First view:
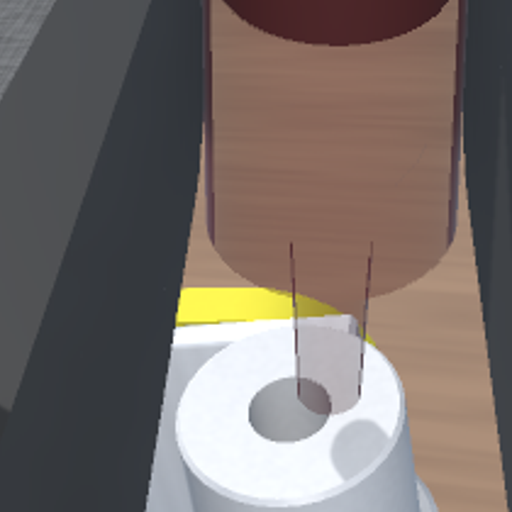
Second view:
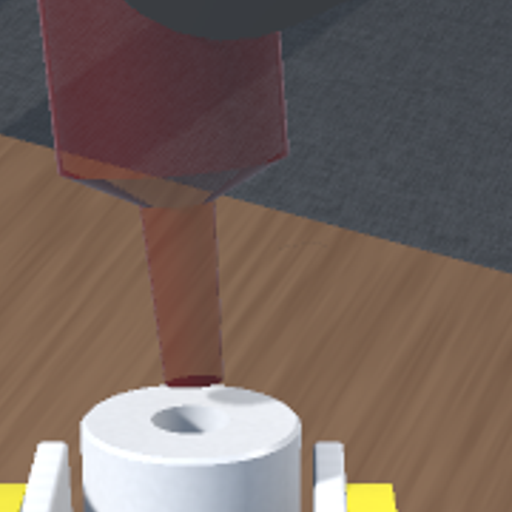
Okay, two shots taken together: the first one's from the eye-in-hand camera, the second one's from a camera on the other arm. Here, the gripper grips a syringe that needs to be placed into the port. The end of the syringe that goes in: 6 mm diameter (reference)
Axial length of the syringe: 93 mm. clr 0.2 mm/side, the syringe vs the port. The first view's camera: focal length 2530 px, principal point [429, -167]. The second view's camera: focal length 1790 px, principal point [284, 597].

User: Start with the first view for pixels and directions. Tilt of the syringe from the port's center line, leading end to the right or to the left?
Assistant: left

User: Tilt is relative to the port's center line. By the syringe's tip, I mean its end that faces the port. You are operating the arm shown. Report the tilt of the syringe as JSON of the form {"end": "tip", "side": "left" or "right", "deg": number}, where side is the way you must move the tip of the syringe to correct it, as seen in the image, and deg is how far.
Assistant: {"end": "tip", "side": "right", "deg": 7}

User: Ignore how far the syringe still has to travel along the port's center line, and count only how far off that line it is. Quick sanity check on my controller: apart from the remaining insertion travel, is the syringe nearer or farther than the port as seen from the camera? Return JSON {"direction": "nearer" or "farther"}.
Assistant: {"direction": "nearer"}

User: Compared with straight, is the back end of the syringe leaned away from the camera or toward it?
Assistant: Away from the camera
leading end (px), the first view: [329, 392]
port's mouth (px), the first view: [289, 409]
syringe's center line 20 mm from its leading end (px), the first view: [332, 187]
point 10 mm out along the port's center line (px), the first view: [274, 319]
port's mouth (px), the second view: [191, 419]
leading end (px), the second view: [194, 381]
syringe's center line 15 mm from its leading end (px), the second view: [176, 194]
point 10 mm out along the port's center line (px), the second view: [190, 298]
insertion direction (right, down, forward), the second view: [-0.01, 0.90, 0.44]
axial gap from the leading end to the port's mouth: 2 mm
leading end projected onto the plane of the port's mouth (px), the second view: [194, 405]
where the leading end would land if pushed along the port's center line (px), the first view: [332, 410]
